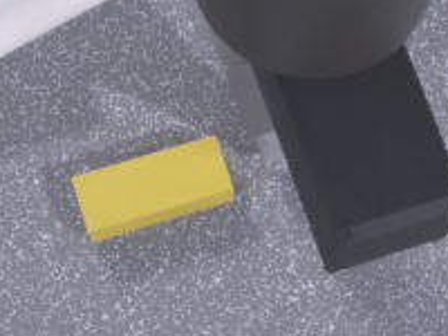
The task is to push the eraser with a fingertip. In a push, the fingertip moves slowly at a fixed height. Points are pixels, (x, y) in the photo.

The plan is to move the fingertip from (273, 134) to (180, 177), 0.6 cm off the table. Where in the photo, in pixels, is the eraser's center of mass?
(153, 189)

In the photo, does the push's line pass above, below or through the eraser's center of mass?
Through it

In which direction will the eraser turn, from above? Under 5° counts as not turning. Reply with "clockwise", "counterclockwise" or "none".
none
